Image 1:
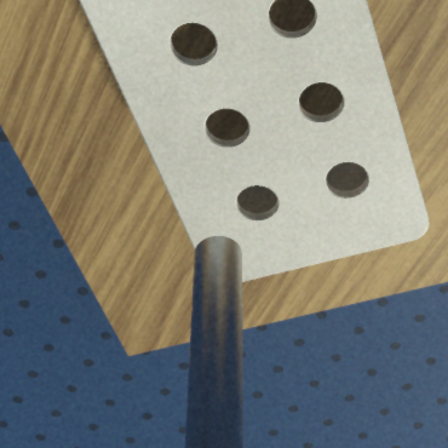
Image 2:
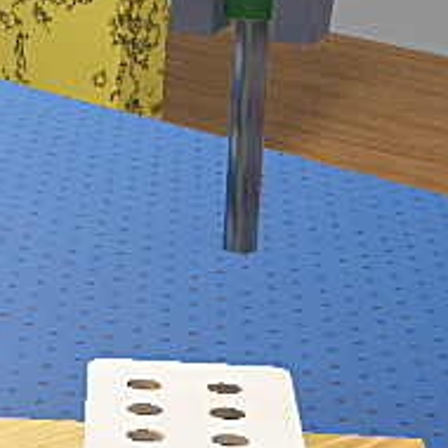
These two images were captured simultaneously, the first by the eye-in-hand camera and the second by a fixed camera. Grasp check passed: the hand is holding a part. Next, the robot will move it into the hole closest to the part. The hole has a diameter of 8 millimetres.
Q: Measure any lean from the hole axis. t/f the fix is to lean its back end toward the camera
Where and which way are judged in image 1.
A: true

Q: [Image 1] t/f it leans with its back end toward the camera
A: false

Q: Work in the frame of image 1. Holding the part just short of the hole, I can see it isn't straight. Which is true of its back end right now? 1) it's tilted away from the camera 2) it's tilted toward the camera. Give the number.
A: 1

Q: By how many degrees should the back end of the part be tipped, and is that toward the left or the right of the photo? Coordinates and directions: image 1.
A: 2°, toward the left.

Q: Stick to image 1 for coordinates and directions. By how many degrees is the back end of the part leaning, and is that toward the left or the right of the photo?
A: 2°, toward the right.

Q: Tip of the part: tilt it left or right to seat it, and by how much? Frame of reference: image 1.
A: Right by 2°
